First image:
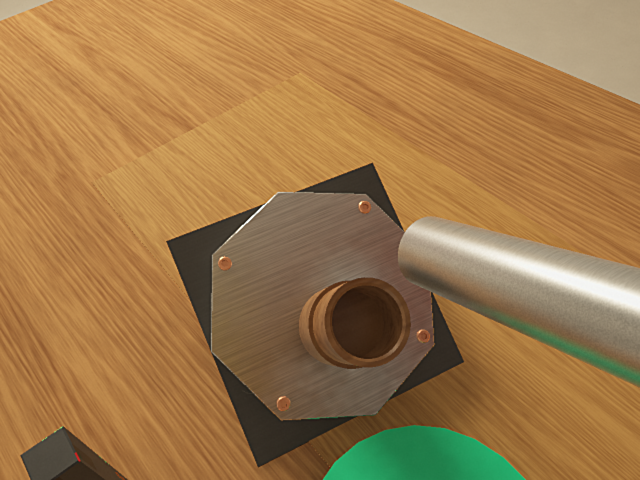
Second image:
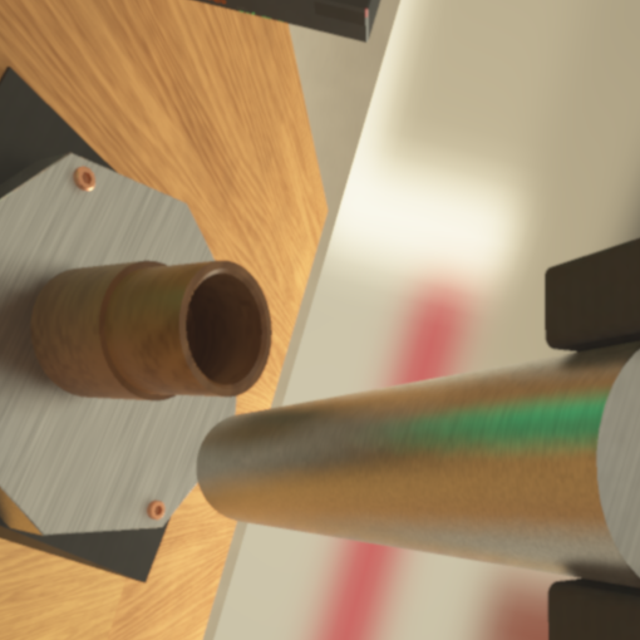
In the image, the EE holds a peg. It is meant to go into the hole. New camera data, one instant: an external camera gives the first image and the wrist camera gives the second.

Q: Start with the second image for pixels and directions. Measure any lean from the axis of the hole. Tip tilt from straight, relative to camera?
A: 26° away from the camera.

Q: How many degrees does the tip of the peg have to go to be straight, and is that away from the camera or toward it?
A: 26°, toward the camera

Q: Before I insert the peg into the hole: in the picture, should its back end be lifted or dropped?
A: Dropped

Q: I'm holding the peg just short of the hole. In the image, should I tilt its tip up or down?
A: Up

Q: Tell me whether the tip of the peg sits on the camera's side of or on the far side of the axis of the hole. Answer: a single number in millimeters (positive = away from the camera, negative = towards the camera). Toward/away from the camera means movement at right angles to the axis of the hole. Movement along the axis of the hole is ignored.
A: 0
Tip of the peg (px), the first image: (427, 251)
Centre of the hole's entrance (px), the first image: (368, 321)
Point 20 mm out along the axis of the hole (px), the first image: (382, 319)
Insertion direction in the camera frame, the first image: [-0.18, 0.19, 0.97]
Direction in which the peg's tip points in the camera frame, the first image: [-0.43, -0.20, 0.88]
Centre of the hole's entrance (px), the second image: (229, 329)
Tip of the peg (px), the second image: (248, 467)
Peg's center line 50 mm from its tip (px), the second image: (340, 466)
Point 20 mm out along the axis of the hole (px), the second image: (287, 328)
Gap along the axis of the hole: 8 mm
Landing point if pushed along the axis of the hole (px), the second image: (225, 465)
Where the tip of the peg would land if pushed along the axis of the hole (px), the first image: (420, 254)
